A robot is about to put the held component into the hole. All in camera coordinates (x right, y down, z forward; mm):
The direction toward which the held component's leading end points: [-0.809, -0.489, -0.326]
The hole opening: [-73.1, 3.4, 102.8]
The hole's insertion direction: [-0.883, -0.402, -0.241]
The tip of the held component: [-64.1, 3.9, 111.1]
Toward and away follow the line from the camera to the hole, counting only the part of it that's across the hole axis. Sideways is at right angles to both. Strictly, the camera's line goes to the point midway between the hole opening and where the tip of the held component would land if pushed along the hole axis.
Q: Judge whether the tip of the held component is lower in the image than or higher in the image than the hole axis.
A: higher

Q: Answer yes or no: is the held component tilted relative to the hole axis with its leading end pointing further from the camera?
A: no

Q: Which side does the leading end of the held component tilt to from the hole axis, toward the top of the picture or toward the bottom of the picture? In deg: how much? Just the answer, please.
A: 5 deg up

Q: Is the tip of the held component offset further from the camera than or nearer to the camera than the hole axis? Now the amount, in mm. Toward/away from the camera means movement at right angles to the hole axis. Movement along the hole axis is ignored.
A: 5 mm further
